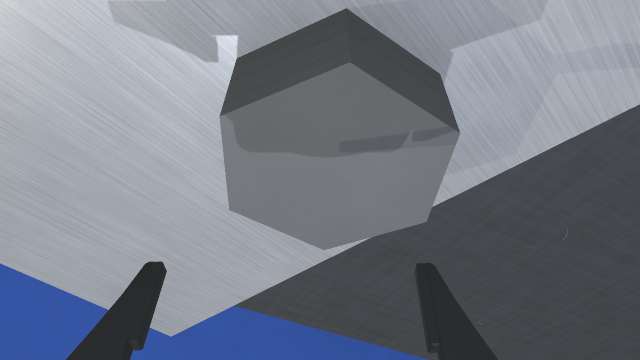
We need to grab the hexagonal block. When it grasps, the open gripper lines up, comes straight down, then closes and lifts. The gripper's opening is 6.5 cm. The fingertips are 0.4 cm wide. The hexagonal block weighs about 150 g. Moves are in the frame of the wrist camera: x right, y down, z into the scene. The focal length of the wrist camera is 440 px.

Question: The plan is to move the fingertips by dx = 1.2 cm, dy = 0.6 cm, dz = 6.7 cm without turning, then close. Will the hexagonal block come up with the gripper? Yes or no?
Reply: No

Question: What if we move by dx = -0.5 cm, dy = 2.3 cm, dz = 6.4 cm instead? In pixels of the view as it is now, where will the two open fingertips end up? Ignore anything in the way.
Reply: (208, 290) and (369, 291)

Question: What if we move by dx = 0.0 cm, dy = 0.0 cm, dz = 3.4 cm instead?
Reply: (200, 246) and (393, 246)

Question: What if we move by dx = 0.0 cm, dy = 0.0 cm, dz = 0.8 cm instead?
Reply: (175, 260) and (409, 261)

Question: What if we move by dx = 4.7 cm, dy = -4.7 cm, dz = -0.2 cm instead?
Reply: (346, 85) and (602, 84)

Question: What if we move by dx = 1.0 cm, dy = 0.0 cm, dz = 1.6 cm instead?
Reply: (219, 254) and (437, 256)

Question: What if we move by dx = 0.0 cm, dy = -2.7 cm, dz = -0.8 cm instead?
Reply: (153, 162) and (422, 162)

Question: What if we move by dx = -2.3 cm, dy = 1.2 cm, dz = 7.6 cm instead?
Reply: (172, 259) and (322, 259)
